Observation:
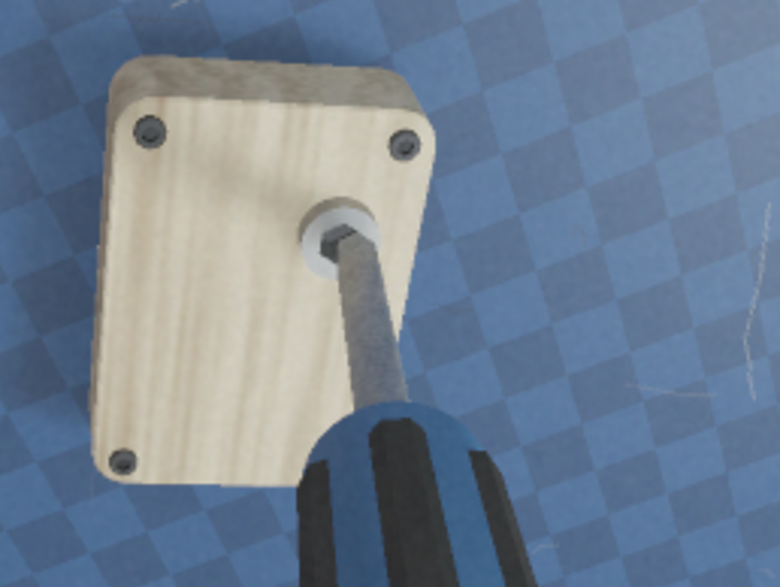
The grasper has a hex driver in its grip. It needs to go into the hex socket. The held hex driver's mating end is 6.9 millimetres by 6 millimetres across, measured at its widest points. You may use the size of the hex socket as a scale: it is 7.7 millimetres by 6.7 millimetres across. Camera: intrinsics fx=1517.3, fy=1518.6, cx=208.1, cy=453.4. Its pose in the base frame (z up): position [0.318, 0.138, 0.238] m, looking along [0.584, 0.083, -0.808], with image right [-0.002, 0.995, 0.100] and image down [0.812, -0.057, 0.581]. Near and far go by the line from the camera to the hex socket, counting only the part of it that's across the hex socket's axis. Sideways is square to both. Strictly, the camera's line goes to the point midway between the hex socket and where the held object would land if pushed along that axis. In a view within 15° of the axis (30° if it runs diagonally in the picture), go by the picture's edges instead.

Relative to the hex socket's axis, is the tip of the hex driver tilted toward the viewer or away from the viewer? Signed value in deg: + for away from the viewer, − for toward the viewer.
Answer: 13

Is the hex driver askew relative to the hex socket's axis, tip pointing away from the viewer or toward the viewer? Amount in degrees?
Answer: 13 degrees away
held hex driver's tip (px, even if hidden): [355, 251]

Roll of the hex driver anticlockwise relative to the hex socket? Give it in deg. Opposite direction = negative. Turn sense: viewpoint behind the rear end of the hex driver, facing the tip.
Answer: 3
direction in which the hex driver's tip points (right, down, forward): [0.04, -0.42, 0.91]

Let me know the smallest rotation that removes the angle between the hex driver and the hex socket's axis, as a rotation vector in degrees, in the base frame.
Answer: [-8, 11, 0]
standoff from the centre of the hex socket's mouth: 2.7 mm

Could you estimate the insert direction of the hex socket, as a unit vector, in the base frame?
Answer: [0.00, 0.00, -1.00]

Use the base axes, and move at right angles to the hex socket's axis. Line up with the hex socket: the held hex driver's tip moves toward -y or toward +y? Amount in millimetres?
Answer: 1.9 mm -y
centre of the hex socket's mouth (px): [341, 244]
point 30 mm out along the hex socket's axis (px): [376, 340]

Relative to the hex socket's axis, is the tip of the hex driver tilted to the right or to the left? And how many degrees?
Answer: 3 degrees right

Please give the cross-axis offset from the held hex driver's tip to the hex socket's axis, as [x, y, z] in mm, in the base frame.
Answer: [0.0, -1.9, 0.0]
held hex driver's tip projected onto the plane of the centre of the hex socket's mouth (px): [352, 243]
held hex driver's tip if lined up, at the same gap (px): [343, 252]

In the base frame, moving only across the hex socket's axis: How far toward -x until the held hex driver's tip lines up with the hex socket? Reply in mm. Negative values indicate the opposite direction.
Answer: 0.0
